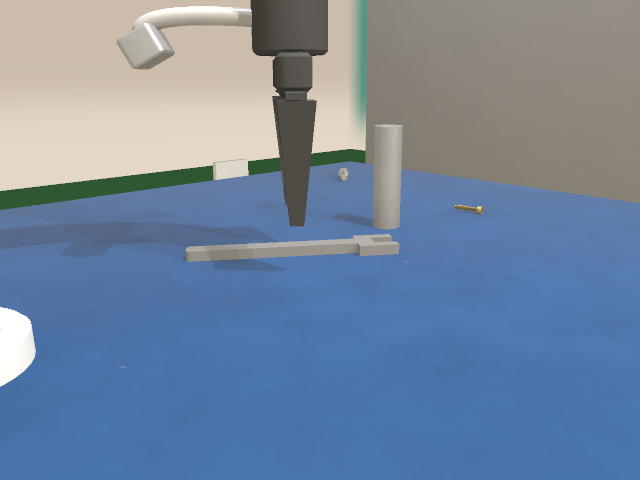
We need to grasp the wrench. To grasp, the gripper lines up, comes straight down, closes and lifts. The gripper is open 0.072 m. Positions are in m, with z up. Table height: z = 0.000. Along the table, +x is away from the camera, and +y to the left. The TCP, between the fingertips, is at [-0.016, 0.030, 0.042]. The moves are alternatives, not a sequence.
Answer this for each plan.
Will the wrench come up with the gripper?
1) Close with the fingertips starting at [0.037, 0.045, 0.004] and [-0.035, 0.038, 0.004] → Yes.
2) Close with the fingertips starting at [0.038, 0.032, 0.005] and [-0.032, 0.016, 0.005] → Yes.
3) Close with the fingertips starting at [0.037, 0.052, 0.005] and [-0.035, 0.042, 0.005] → Yes.
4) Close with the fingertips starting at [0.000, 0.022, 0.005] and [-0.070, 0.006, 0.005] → No.
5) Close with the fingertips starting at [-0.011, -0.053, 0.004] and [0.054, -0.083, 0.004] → No.
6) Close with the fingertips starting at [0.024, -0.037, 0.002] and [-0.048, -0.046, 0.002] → No.
